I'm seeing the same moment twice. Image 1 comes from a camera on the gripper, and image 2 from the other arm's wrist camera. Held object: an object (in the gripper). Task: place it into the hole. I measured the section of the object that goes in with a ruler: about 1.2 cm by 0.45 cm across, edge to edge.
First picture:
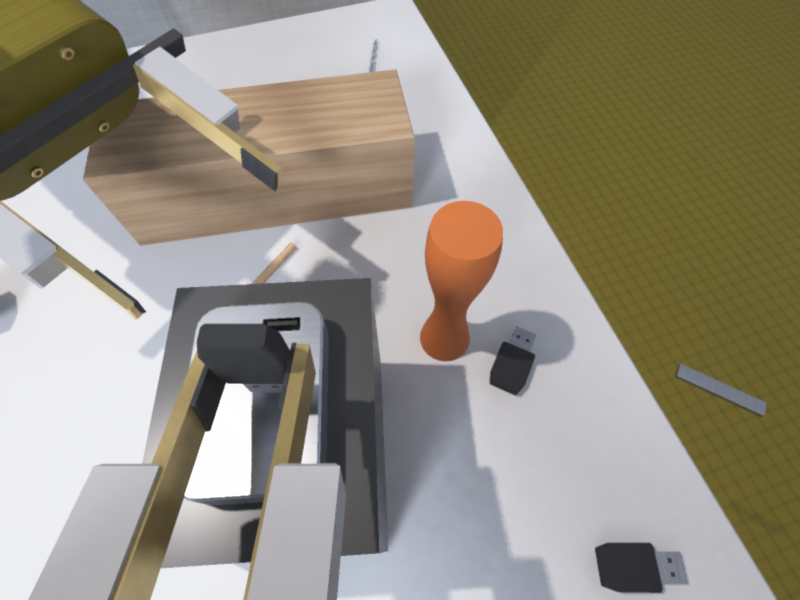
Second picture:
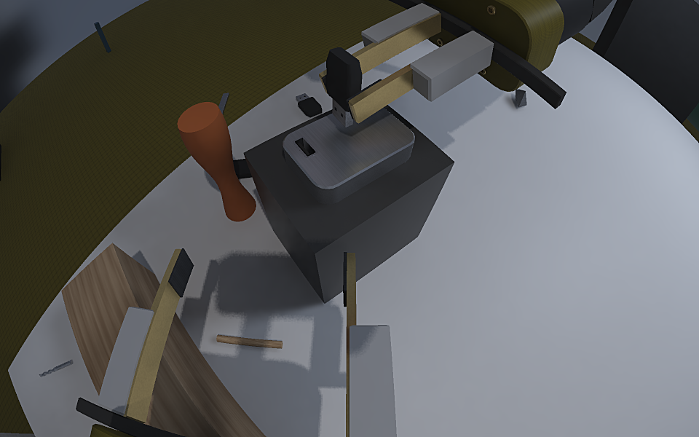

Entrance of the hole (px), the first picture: [281, 324]
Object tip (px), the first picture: [271, 384]
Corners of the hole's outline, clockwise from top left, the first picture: [263, 319], [300, 317], [300, 330], [261, 332]
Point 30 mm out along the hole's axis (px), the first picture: [255, 277]
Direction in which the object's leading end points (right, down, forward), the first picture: [0.00, 0.48, 0.88]
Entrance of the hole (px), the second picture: [305, 146]
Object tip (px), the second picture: [342, 119]
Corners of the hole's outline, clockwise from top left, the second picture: [294, 141], [302, 137], [316, 152], [307, 156]
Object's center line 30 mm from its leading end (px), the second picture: [343, 67]
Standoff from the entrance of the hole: 6.1 mm
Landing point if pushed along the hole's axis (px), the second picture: [342, 128]
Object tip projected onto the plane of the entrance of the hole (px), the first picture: [276, 391]

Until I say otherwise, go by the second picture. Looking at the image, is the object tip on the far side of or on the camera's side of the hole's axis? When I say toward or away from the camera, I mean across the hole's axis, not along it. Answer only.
Far side

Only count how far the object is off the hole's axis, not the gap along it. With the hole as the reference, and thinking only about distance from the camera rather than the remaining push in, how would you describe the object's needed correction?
Closer to the camera

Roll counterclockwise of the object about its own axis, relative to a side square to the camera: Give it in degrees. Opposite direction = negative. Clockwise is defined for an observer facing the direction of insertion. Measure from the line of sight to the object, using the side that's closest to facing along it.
33

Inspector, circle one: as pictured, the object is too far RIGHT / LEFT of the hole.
Right

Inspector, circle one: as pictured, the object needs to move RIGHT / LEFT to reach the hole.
Left
